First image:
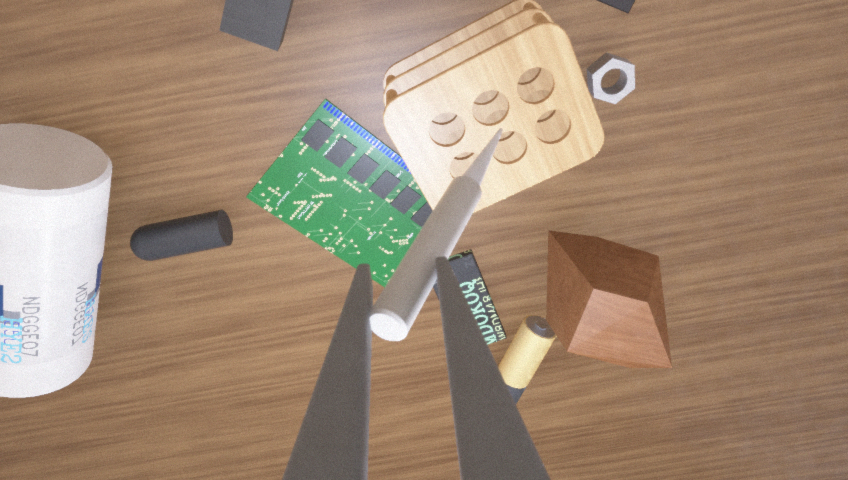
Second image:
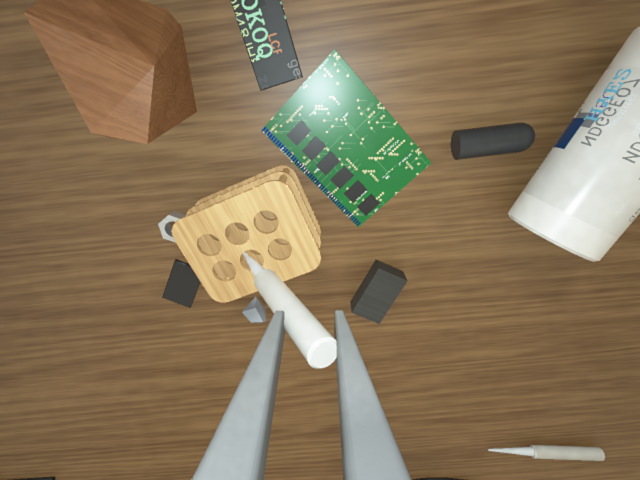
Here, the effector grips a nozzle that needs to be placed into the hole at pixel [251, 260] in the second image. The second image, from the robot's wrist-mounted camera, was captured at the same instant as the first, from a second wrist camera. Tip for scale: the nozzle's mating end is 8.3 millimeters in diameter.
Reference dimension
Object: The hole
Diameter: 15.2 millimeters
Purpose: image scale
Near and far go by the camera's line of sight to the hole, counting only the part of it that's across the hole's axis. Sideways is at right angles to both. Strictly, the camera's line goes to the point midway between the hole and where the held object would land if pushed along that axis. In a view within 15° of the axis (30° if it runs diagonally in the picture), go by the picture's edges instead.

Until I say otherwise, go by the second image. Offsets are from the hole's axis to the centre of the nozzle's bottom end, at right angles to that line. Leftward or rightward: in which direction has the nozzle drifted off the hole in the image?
Leftward
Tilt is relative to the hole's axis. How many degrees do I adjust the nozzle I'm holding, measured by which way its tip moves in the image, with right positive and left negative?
20.1°
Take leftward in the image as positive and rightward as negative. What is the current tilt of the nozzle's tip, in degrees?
20.1°
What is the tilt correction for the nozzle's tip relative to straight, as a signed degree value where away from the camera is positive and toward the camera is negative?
-16.0°
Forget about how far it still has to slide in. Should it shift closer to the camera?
No
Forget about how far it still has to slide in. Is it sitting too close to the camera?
Yes
